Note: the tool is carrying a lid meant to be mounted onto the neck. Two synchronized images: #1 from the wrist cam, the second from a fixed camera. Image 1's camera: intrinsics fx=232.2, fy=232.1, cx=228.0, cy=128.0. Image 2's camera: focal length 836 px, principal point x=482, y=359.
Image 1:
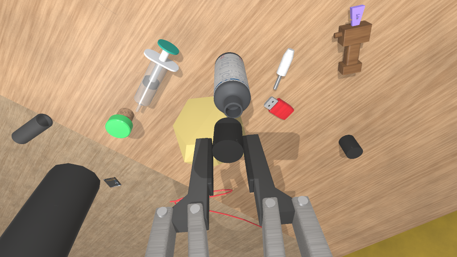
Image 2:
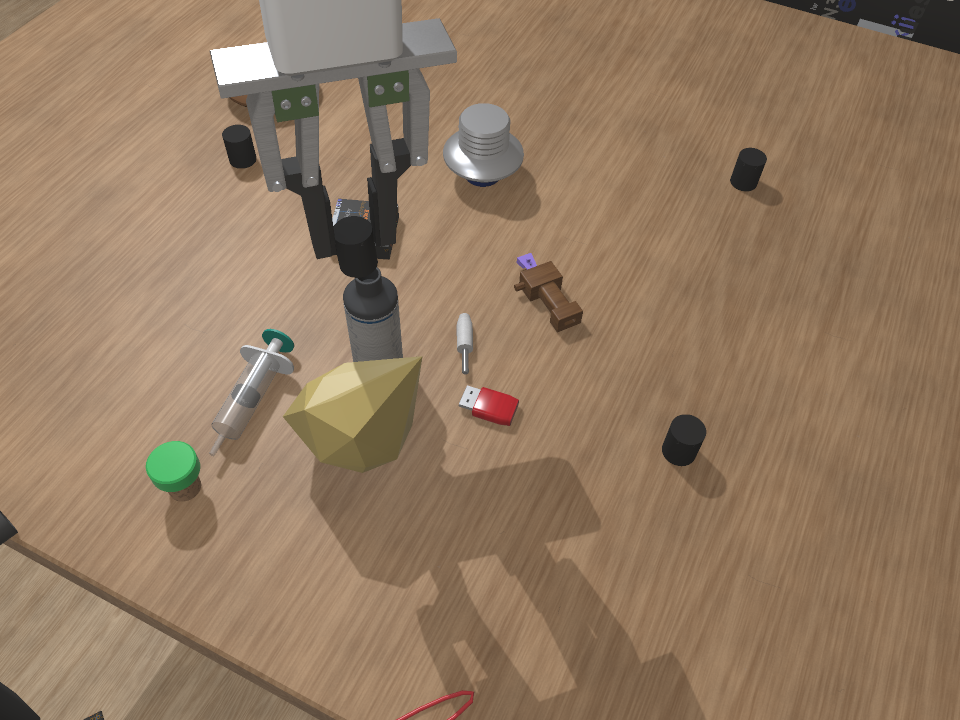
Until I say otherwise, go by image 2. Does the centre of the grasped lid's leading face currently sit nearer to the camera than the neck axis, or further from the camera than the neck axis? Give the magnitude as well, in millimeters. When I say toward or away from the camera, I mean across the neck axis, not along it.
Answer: 5 mm nearer
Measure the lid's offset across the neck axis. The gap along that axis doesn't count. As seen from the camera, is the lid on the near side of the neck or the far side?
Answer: near
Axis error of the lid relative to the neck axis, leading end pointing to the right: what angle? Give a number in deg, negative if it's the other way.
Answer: 2
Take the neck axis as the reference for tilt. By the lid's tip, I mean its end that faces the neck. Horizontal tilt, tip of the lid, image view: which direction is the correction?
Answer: Left
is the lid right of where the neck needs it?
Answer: no
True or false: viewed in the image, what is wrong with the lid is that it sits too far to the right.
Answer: False
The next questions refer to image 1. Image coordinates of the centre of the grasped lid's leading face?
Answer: x=228, y=128
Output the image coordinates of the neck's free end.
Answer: x=233, y=111
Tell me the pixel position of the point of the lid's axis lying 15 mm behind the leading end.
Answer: x=227, y=142
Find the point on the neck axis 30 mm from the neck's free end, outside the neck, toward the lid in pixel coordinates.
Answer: x=235, y=137
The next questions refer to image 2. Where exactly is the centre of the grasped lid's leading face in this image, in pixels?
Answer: x=358, y=263
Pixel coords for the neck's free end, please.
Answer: x=367, y=274
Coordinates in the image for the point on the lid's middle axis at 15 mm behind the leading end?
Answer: x=354, y=243
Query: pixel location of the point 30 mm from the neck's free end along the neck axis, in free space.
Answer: x=362, y=234
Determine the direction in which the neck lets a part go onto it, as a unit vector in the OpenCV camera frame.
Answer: [-0.03, 0.59, 0.81]
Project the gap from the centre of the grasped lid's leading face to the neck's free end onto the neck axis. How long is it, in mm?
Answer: 15 mm
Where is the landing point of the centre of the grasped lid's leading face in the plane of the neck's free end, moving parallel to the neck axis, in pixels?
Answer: x=361, y=282
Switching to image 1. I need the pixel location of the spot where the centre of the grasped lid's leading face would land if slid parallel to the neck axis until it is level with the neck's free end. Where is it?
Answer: x=227, y=116
